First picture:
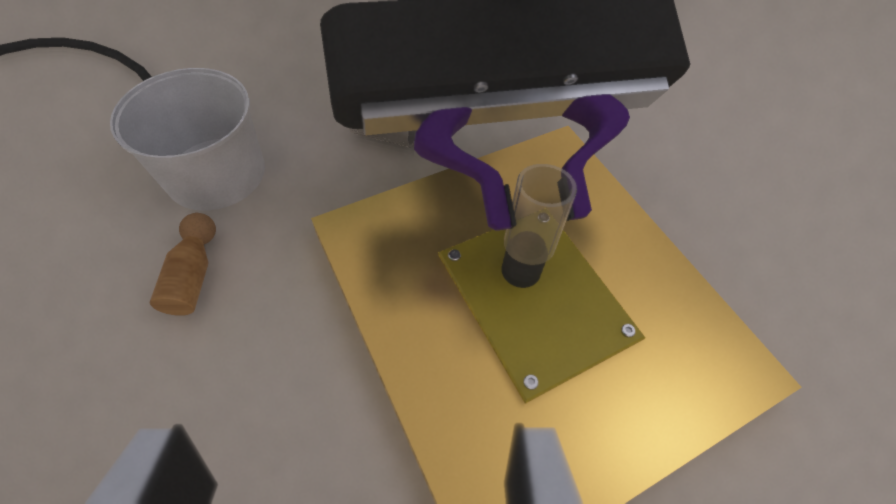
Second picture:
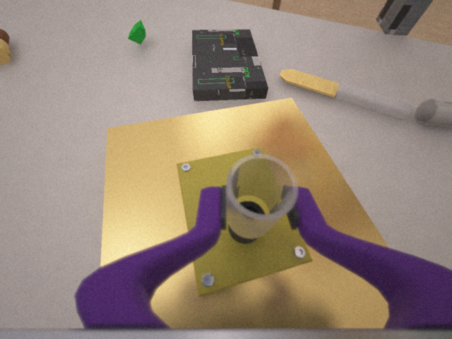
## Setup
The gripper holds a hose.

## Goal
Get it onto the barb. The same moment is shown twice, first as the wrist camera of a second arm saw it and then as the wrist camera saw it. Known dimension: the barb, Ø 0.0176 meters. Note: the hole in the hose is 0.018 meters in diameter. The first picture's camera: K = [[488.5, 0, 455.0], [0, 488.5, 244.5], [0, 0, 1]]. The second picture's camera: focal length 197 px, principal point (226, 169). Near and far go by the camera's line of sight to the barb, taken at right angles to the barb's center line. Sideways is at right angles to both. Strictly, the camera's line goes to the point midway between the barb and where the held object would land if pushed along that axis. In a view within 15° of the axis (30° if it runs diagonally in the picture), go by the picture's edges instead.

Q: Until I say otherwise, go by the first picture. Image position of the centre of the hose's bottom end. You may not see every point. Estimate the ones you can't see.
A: (529, 244)
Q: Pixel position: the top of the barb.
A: (529, 245)
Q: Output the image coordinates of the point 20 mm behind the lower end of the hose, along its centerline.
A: (538, 211)
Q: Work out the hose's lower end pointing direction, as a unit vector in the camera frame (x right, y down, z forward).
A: [-0.06, 0.60, 0.80]
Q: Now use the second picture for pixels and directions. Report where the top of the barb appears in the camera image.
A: (249, 214)
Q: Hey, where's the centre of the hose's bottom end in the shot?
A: (249, 214)
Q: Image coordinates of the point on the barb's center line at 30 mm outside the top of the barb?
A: (261, 185)
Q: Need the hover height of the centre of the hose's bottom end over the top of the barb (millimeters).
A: 0.8 mm
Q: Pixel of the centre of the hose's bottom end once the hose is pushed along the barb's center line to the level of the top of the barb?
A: (249, 214)
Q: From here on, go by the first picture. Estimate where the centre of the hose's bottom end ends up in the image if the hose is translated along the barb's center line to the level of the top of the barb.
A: (529, 245)
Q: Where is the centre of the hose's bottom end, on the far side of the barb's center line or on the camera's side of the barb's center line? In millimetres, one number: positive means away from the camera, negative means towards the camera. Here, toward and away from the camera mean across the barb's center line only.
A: -0.1
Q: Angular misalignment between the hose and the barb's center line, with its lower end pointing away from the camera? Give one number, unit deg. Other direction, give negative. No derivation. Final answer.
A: -4
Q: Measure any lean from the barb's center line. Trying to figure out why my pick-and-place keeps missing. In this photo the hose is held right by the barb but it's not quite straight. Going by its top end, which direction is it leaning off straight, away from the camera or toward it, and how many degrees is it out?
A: Away from the camera, 4°
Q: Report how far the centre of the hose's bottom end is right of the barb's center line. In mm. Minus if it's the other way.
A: 0.0
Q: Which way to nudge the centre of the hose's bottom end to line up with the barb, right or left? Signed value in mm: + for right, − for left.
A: 0.0
